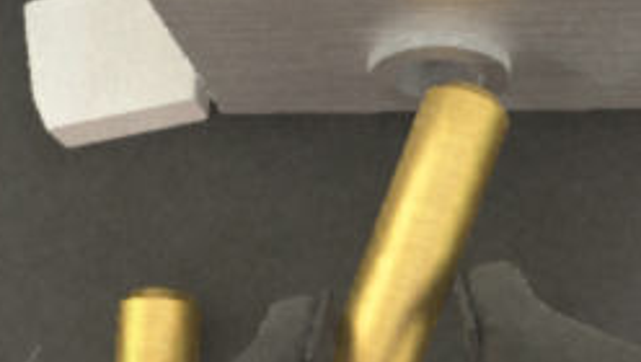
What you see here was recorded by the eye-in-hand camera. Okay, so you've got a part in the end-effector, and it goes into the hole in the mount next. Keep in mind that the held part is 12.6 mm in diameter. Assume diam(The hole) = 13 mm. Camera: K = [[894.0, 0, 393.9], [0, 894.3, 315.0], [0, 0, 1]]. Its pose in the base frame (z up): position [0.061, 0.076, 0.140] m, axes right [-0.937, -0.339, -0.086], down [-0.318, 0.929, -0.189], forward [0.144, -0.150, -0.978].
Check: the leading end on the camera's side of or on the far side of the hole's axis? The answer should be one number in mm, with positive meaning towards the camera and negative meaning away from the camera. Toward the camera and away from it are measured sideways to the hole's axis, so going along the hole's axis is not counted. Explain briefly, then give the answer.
Leading end at [471, 97], hole at [438, 80]
Gap along the axis ≈ 4.0 mm
Pushed straight in, it lands at [471, 70]
Its miss has a component of 9.3 px towards the camera
Scale that way ≈ 3.15 px/mm
Offset = 9.3 / 3.15 = 3.0 mm
Answer: +3.0
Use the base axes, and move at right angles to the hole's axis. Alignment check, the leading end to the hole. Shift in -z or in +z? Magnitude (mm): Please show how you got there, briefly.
Move right ≈ -4.7 mm, along [-0.95, -0.32, -0.03]
Move away from the camera ≈ 2.9 mm, along [0.02, 0.01, -1.00]
z: -4.7 × -0.03 + 2.9 × -1.0 = -2.8 mm
Answer: -z, 2.8 mm
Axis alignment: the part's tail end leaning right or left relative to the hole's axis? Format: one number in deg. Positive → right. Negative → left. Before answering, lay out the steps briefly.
Leading end at [471, 97]
30 mm back along its center line: [398, 293]
If it were straight, that would be at [469, 305]
The difference has a component of 71.0 px left
At about 7.4 px/mm, that's 71.0 / 7.4 = 9.6 mm
Its tail end leans asin(9.6 / 30) = 19° that way, so its leading end points right
Answer: -19
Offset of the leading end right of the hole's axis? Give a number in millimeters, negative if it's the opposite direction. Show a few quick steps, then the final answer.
Leading end at [471, 97], hole at [438, 80]
Gap along the axis ≈ 4.0 mm
Pushed straight in, it lands at [471, 70]
Its miss has a component of 32.7 px right
Scale that way ≈ 6.98 px/mm
Offset = 32.7 / 6.98 = 4.7 mm
Answer: +4.7
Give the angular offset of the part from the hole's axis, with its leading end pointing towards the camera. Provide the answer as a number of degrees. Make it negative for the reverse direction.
+1
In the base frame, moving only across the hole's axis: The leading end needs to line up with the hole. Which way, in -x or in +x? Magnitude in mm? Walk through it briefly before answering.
Move right ≈ -4.7 mm, along [-0.95, -0.32, -0.03]
Move away from the camera ≈ 2.9 mm, along [0.02, 0.01, -1.00]
x: -4.7 × -0.95 + 2.9 × 0.02 = 4.5 mm
Answer: +x, 4.5 mm
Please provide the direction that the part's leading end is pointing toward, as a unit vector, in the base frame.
[0.00, -1.00, 0.00]
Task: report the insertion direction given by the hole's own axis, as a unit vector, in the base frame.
[0.32, -0.95, 0.00]
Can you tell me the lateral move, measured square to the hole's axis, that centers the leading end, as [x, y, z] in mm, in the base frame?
[4.5, 1.5, -2.8]
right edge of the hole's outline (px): [483, 80]
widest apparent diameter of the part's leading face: 60 px
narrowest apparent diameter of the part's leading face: 25 px
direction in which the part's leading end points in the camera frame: [0.34, -0.93, 0.15]
